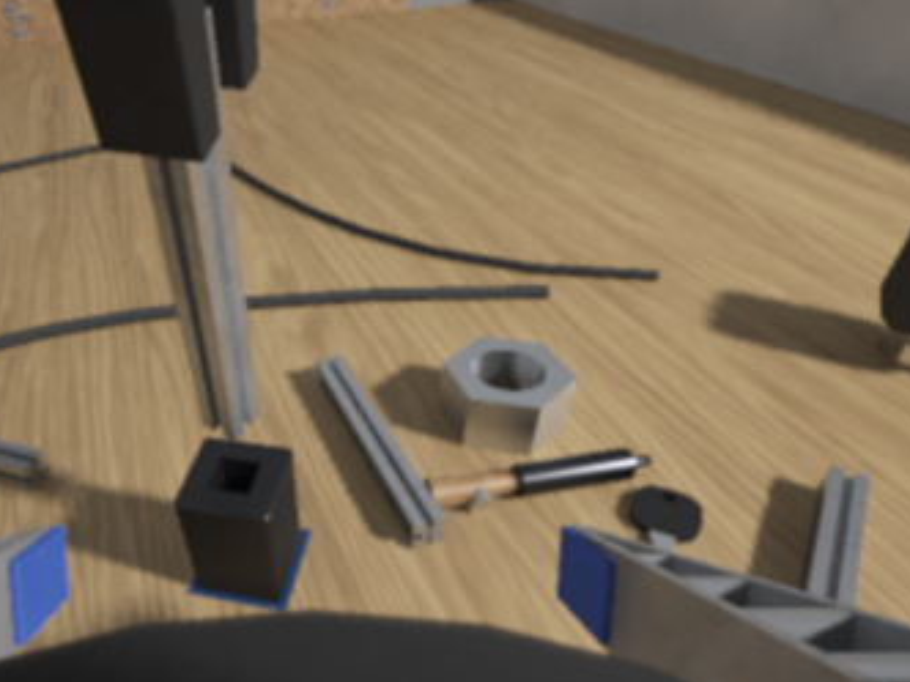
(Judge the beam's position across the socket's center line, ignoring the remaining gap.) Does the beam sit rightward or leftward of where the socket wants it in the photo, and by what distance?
Rightward, 2 mm

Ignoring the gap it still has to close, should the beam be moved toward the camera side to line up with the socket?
Yes

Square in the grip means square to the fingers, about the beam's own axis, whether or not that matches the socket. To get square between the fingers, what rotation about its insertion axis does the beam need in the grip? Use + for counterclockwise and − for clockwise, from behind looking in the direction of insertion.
19.4°

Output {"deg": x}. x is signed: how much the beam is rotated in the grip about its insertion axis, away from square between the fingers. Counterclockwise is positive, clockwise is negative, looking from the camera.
{"deg": -19.4}

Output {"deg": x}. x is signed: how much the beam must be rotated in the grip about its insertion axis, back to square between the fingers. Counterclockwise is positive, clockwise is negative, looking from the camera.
{"deg": 19.4}

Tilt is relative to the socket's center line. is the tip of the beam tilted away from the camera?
yes

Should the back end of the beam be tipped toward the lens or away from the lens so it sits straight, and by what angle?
Away from the lens, 8.3°

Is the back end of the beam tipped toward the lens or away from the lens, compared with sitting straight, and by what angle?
Toward the lens, 8.3°

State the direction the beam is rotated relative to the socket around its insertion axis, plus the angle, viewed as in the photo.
clockwise, 19.4°

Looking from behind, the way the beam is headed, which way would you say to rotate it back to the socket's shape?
Counterclockwise.
